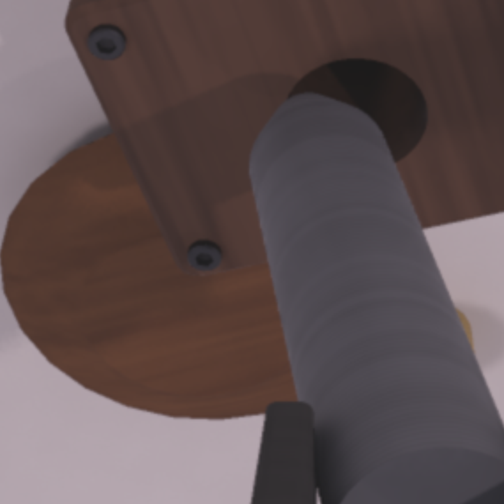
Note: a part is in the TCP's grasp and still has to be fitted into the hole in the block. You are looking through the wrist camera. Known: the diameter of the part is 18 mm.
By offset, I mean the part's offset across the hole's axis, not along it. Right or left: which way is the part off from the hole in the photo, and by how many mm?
Left, 7 mm
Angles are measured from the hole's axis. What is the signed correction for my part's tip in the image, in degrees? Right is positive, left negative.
9°
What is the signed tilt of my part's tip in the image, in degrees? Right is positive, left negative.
-9°
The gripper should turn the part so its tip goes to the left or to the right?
So the tip goes to the right.
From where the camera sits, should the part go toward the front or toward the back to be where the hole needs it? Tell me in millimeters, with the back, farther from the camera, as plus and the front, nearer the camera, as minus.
+2 mm
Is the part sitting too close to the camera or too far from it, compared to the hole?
Too close
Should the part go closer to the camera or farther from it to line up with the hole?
Farther
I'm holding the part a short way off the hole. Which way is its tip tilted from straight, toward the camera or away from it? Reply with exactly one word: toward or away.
away
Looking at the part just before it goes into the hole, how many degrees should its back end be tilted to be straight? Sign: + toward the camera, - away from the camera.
-9°
